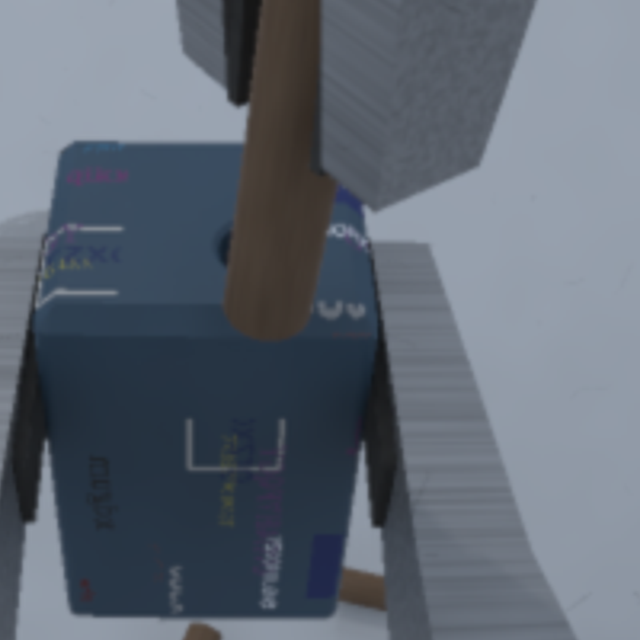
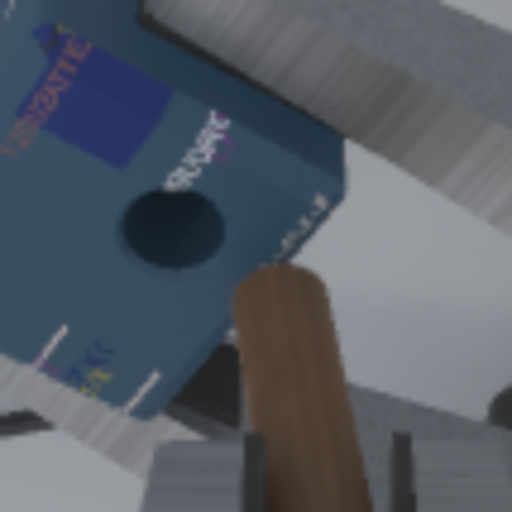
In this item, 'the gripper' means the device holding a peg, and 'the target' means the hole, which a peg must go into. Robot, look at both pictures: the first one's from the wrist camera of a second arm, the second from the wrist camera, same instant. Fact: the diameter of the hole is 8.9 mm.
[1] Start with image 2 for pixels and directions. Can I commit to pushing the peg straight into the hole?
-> Not yet. Swing the peg's tail end 8° left, pivoting on its tip. Move the peg 9.6 mm left and 5.3 mm towards the camera. Then slide it straight in.
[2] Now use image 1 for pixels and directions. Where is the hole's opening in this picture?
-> [261, 245]
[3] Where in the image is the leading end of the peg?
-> [267, 306]
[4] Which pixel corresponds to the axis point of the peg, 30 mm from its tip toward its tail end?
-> [307, 64]
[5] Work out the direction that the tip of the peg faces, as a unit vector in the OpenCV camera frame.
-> [-0.07, 0.71, 0.70]
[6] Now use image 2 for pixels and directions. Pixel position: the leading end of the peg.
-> [280, 301]
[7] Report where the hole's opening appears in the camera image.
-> [173, 233]
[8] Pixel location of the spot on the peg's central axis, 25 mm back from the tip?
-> [317, 507]
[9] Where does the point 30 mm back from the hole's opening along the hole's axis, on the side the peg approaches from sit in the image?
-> [151, 481]
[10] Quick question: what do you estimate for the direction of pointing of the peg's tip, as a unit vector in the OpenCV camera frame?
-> [-0.13, -0.67, 0.73]
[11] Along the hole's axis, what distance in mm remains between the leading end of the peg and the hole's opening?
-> 1.9 mm
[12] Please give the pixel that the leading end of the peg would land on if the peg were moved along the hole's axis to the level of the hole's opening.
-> [280, 287]
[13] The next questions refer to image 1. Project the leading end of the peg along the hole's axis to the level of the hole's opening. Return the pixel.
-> [266, 320]
